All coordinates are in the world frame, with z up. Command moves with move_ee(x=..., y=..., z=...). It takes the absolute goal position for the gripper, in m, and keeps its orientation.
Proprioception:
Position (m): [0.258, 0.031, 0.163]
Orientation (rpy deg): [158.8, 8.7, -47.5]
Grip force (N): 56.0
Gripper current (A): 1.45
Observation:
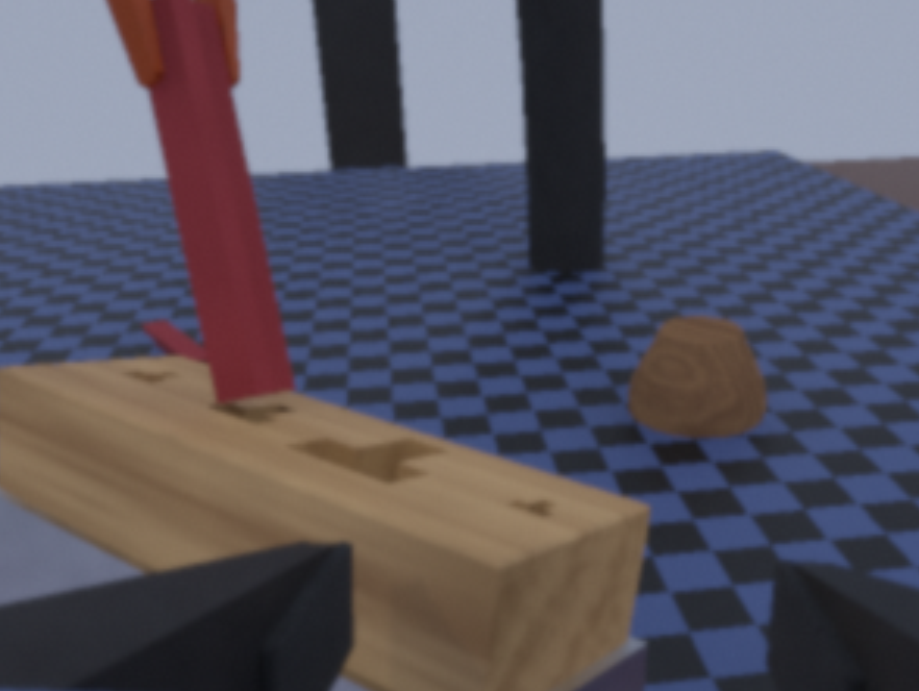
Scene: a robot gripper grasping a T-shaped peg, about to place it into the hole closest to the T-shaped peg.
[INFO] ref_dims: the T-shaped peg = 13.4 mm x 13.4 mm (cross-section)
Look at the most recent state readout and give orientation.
[158.8, 8.7, -47.5]
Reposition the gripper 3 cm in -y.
move_ee(x=0.258, y=0.001, z=0.163)
